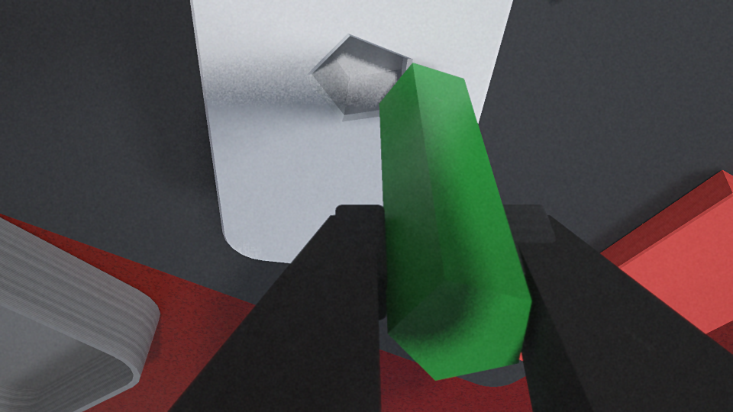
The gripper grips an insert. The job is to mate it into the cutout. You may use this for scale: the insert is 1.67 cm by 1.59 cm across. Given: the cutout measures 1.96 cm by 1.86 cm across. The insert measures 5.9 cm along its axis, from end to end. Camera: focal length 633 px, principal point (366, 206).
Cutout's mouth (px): (362, 82)
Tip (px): (424, 103)
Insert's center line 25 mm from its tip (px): (436, 173)
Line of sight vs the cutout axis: 37°
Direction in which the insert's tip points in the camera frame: [0.00, -0.58, 0.81]
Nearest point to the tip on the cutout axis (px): (360, 102)
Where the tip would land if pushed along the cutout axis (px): (424, 82)

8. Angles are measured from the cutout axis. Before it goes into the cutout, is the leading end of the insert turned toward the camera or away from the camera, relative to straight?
away

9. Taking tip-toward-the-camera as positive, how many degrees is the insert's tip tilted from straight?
-13 degrees

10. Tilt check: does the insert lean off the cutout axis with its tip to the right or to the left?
Left

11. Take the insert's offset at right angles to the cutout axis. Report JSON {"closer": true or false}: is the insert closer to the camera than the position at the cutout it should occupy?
{"closer": true}

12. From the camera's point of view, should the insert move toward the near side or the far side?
Toward the far side.

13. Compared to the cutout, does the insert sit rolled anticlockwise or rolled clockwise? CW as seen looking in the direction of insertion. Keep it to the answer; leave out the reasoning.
Anticlockwise
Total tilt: 13°
